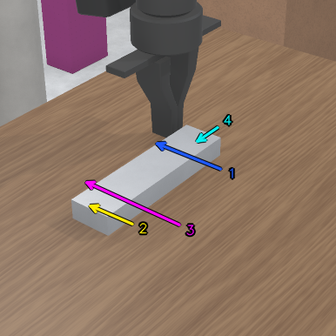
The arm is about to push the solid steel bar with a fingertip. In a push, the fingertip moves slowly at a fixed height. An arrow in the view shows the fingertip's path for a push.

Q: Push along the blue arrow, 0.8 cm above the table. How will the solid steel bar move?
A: It slides, and turns counterclockwise by about 40° (seen from above).
